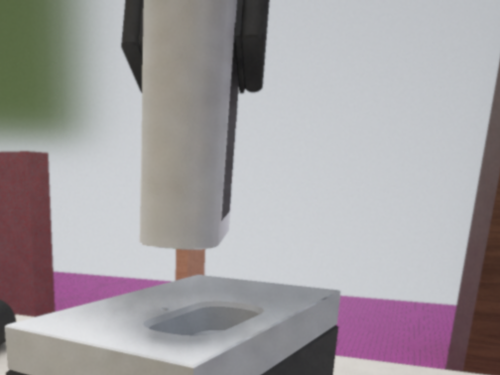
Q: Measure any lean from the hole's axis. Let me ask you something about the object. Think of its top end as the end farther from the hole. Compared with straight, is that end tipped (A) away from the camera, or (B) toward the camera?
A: B

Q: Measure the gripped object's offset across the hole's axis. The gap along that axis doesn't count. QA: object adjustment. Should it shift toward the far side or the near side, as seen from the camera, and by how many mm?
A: Far side, 9.8 mm

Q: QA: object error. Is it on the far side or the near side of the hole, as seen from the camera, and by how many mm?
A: Near side, 9.8 mm

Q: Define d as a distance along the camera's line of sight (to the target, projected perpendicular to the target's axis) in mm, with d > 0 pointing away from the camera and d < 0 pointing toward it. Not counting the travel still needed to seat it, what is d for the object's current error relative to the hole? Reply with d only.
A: -9.8

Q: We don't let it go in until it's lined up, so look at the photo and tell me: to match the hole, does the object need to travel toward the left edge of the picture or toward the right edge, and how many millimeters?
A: Toward the right edge, 5.5 mm

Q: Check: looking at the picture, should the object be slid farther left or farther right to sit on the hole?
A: Farther right
